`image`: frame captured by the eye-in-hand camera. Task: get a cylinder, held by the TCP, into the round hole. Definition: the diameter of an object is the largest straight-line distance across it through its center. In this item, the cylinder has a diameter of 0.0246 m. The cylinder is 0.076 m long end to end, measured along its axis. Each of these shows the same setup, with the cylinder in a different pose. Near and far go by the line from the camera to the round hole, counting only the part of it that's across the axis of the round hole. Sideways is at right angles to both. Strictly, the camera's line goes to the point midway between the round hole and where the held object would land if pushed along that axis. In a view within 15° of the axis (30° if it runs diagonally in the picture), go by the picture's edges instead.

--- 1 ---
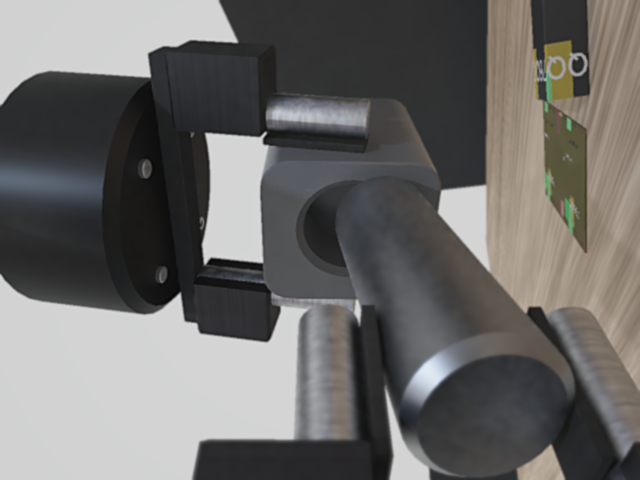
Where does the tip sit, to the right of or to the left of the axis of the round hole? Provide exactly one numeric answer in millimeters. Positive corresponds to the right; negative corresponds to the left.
+8.2
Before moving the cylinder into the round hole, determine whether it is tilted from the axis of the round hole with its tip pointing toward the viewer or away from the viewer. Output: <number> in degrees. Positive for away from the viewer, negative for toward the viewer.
+7
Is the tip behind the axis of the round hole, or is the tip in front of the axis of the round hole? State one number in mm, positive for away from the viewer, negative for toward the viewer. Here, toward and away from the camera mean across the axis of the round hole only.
-3.9
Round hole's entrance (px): (351, 231)

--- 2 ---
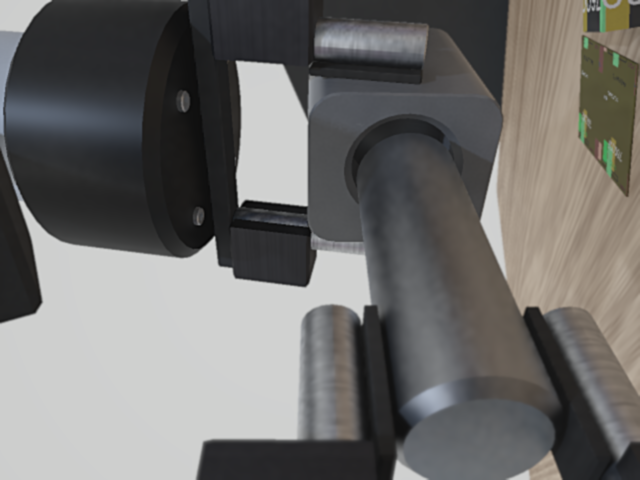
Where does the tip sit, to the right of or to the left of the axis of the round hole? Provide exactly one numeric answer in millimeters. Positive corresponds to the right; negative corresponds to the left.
0.0
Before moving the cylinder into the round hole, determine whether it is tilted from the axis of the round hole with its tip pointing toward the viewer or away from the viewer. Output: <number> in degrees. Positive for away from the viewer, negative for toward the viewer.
0
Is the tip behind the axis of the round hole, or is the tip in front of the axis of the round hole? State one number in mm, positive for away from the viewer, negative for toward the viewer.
0.0
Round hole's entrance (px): (403, 169)

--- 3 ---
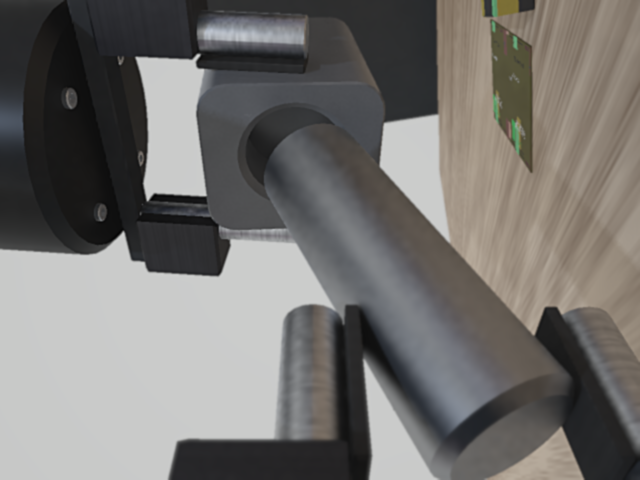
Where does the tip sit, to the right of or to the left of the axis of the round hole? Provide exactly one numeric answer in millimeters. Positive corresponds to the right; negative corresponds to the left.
+3.3
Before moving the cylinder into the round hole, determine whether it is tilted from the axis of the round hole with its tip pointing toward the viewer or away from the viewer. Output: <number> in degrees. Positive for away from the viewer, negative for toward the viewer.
-6
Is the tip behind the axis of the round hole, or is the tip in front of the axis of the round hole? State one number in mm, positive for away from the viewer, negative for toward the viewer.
-4.3
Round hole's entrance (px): (295, 157)

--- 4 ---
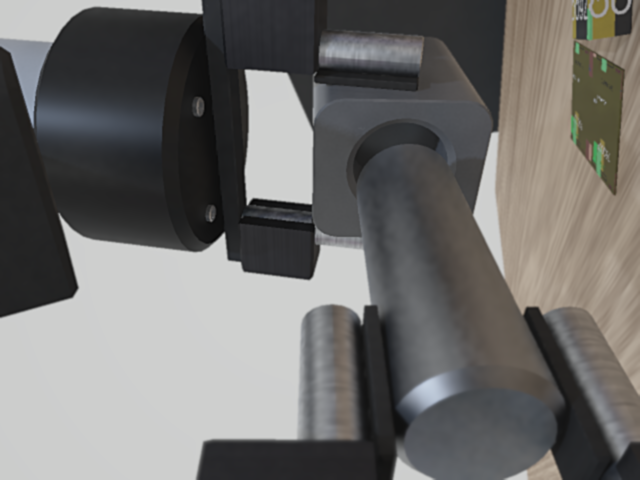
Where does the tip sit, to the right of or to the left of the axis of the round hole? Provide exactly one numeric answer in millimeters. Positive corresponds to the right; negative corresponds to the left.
-0.4
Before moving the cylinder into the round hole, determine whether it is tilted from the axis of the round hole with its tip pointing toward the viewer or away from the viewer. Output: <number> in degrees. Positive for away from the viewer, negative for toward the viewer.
+3
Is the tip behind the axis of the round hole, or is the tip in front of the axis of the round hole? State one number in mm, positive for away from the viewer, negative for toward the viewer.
-2.5
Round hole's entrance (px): (401, 170)

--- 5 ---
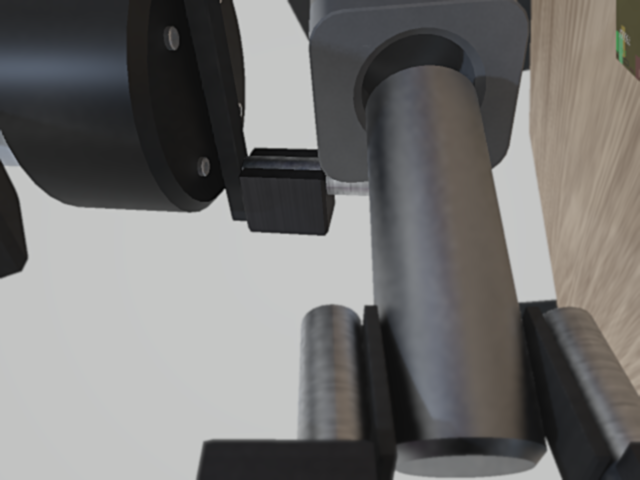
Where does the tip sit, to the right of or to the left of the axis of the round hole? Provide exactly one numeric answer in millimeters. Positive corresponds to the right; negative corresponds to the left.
-0.4
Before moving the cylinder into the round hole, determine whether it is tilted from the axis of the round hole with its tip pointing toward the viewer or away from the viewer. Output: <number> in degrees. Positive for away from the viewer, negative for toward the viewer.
-16
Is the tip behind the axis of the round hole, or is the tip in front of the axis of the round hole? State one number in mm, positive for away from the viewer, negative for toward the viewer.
-0.2
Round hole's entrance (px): (419, 94)

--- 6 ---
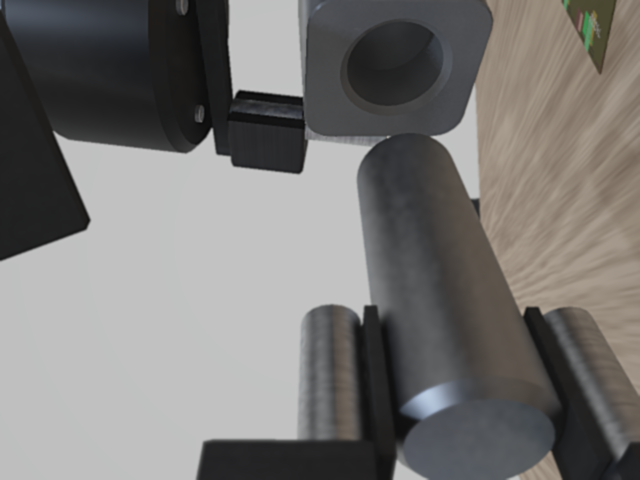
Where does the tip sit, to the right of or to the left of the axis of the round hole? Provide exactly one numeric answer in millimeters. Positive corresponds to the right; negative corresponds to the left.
-3.7
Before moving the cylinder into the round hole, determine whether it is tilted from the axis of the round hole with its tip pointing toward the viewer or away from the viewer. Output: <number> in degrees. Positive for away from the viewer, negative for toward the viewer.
+16
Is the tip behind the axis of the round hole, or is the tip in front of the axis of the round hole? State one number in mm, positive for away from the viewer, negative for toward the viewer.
+9.5
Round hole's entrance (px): (396, 71)

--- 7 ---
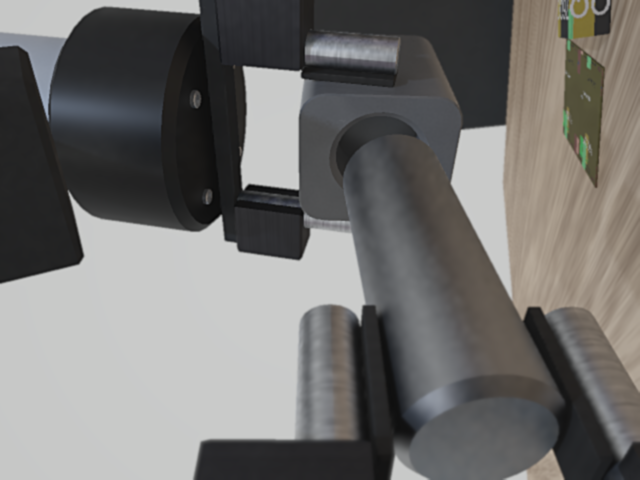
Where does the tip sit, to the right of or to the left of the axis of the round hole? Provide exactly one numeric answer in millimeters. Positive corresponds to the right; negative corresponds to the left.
+2.4
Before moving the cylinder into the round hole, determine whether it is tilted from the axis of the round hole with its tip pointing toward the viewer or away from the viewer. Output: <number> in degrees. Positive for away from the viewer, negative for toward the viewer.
0
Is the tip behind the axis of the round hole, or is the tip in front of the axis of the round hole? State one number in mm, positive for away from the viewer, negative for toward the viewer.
-9.5
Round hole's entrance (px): (379, 159)

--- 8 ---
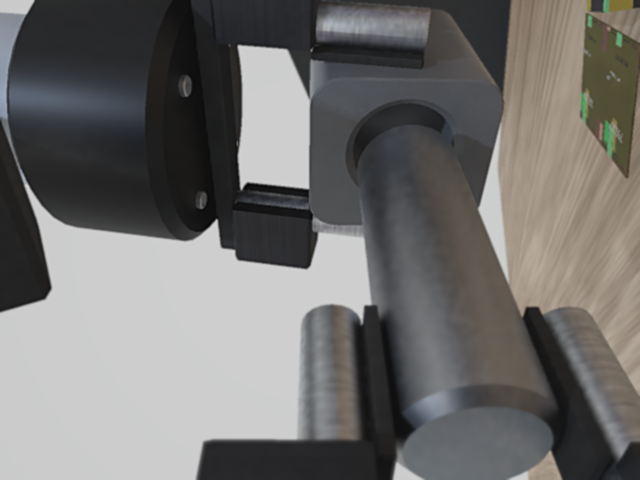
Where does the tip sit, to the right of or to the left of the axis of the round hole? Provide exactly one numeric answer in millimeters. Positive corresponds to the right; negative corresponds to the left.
-0.3
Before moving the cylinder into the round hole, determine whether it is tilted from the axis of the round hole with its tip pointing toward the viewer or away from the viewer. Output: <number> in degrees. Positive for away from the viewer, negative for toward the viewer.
0
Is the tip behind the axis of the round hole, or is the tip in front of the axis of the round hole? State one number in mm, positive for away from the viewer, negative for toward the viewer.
-0.1
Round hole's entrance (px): (404, 154)
